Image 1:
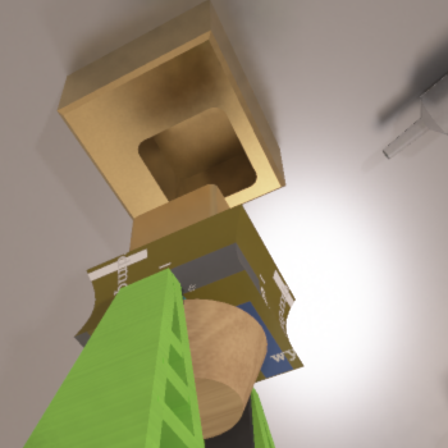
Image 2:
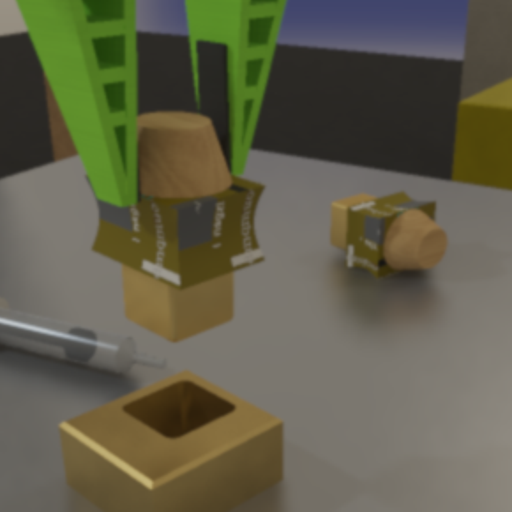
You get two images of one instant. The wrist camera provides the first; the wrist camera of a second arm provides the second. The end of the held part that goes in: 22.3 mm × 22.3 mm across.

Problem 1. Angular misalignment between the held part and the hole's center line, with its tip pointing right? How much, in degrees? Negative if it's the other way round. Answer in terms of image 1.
1

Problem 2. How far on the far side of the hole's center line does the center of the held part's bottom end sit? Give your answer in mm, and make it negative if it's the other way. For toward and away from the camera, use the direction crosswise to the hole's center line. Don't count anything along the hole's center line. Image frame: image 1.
1.5

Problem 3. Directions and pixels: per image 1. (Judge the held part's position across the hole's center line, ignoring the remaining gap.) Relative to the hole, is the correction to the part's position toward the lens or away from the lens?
Toward the lens

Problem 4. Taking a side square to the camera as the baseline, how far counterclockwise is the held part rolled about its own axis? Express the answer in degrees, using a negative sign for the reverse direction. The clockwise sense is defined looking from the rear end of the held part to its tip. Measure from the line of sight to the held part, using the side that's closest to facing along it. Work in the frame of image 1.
29

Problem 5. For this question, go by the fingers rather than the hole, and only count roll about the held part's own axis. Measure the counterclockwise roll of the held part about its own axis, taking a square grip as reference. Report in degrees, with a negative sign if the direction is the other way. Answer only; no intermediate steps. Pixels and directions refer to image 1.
0
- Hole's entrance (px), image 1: x=198, y=164
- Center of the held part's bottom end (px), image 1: x=194, y=233
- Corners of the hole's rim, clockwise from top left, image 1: x=133, y=145, x=220, y=103, x=261, y=182, x=178, y=217
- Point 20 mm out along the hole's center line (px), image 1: x=198, y=206
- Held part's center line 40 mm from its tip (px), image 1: x=191, y=354
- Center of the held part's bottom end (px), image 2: x=179, y=318
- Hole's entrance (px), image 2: x=179, y=407
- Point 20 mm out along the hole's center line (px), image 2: x=175, y=346
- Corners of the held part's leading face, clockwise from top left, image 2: x=125, y=318, x=184, y=296, x=233, y=319, x=174, y=343
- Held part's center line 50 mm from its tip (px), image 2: x=172, y=138
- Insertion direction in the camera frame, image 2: [0.00, 0.89, 0.46]
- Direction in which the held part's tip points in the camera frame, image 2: [-0.02, 0.89, 0.46]
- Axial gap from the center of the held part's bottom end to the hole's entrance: 28.9 mm
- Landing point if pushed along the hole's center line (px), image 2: x=185, y=408
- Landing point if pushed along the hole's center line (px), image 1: x=194, y=169

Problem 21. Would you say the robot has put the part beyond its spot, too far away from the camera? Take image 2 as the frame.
No
